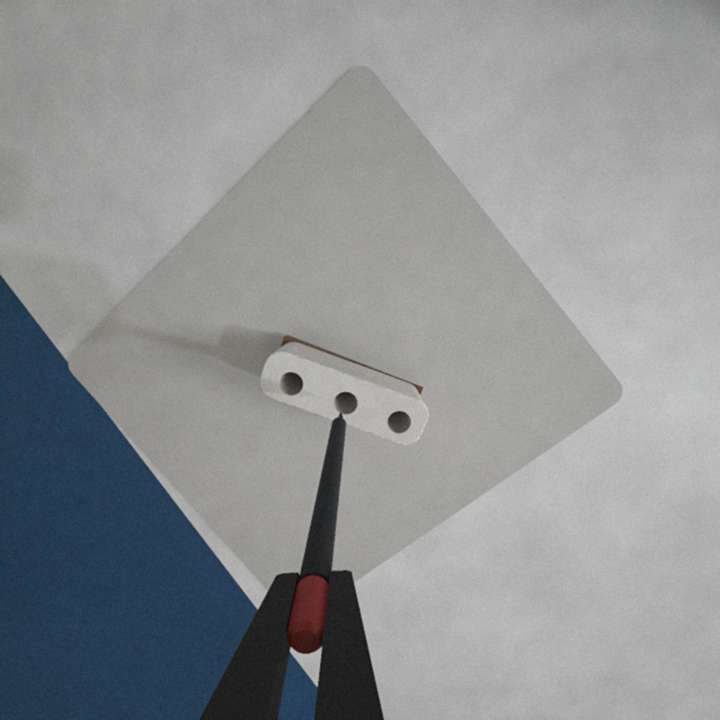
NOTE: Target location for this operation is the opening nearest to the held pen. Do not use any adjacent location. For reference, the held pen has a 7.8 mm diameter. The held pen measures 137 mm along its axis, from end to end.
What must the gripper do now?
It's lined up and straight, so guide it straight in.
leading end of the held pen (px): (340, 413)
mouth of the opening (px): (345, 403)
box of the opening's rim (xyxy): [333, 391, 357, 414]
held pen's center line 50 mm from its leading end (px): (334, 451)
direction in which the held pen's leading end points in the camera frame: [0.00, -0.19, 0.98]
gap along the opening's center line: 22.7 mm
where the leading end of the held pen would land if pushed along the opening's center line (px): (342, 401)
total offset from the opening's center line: 2.3 mm
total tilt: 0°
